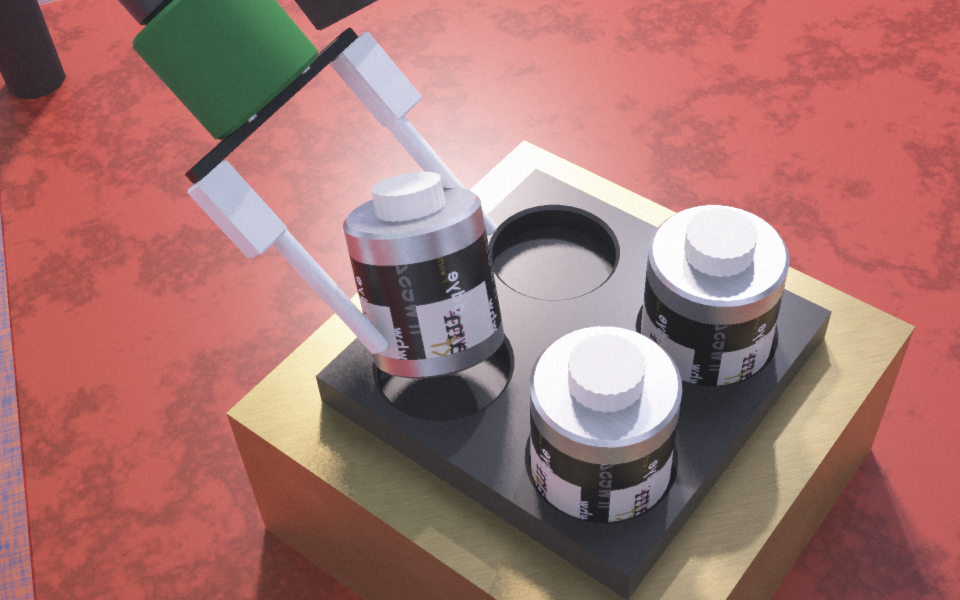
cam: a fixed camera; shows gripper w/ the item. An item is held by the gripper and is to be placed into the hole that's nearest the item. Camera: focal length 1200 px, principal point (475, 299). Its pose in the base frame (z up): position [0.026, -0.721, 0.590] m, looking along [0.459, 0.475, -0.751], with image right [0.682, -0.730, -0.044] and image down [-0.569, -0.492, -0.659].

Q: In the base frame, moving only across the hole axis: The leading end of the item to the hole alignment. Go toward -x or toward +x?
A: +x
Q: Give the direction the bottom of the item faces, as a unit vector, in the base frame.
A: [-0.22, -0.38, -0.90]
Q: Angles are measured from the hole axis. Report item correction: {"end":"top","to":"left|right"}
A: {"end":"top","to":"right"}
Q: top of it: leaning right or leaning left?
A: left
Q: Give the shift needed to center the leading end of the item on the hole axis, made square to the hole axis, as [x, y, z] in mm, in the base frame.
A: [2.6, 0.9, 0.0]
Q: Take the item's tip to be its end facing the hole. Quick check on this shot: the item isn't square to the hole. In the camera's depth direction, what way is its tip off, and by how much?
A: Toward the camera, 26°
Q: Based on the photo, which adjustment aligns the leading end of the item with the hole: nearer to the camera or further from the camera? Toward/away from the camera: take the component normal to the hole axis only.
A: further
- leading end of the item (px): (439, 348)
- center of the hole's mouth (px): (443, 362)
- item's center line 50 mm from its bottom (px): (419, 252)
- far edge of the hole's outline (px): (438, 312)
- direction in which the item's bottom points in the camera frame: [0.17, 0.90, 0.39]
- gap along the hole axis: 14.2 mm
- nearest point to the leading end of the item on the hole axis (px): (441, 344)
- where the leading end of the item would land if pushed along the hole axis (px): (441, 366)
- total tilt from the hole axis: 26°
